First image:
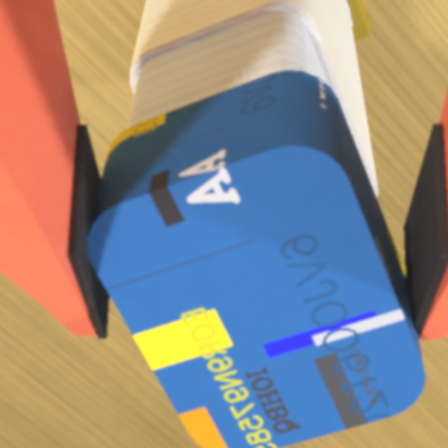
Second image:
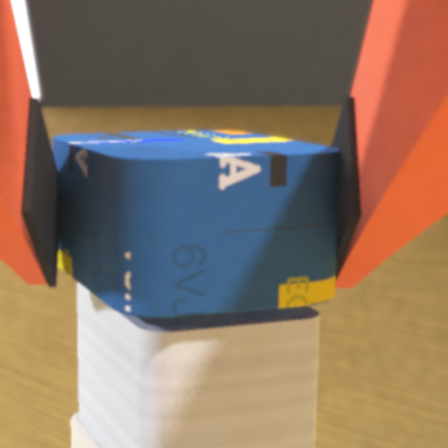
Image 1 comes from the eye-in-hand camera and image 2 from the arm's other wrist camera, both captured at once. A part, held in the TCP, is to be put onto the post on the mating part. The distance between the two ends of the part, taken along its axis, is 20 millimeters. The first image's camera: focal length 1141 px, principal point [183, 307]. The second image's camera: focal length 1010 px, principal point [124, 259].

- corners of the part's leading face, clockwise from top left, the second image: [46, 259], [225, 246], [353, 301], [127, 322]
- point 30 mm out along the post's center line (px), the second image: [191, 86]
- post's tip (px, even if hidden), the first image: [256, 218]
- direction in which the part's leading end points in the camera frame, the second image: [0.01, 0.98, 0.20]
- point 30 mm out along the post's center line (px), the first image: [254, 355]
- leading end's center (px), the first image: [261, 229]
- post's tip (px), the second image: [189, 294]
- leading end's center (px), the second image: [184, 278]
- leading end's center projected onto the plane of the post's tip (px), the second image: [184, 293]
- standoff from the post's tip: 2.3 mm
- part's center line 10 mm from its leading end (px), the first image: [261, 271]
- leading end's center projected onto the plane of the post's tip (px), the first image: [261, 220]
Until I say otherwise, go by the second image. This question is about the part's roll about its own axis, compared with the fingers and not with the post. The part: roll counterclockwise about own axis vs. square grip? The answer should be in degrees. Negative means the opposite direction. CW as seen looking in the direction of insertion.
22
